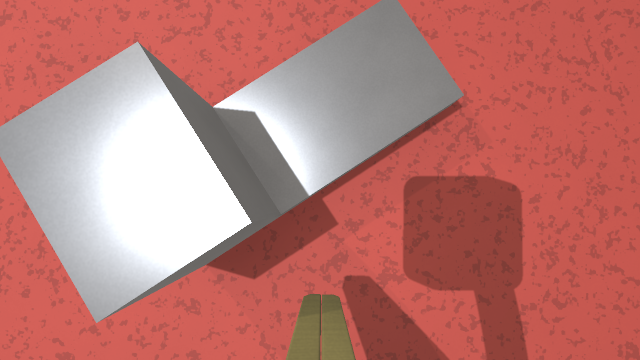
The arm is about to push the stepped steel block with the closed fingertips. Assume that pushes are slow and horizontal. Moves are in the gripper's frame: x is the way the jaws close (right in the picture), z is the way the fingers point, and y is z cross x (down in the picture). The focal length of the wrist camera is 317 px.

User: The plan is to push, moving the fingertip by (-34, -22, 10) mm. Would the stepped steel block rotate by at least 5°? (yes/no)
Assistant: yes

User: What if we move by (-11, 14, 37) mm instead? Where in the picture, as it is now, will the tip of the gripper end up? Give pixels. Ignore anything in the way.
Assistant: (296, 265)

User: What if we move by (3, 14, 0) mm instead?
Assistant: (331, 335)

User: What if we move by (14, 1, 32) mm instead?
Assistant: (355, 247)

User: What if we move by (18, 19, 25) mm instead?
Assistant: (365, 296)

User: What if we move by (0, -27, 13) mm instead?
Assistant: (322, 204)

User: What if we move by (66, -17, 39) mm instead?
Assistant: (486, 200)
